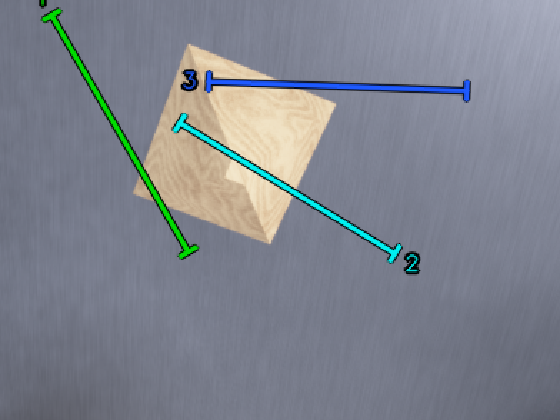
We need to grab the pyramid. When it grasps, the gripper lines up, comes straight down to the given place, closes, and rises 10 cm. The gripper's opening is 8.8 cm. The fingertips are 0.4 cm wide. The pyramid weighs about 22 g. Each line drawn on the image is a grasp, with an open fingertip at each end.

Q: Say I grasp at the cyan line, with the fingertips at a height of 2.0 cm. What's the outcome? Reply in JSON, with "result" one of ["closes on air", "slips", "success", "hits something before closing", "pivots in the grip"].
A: {"result": "slips"}
